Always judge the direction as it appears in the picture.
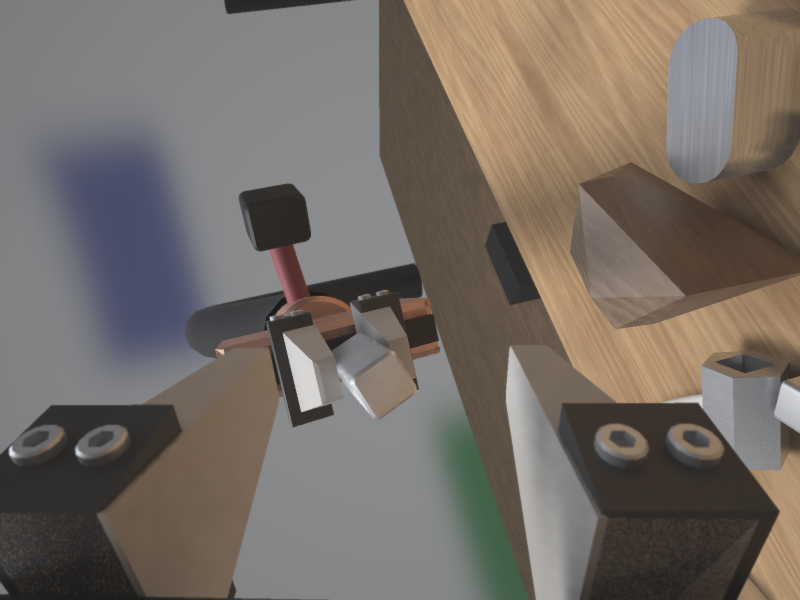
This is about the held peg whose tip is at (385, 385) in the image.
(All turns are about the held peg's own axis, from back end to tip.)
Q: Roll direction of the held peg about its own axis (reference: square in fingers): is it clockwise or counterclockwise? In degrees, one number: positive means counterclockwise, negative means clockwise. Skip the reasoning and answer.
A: +20
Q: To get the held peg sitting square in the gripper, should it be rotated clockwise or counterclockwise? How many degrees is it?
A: 20° clockwise
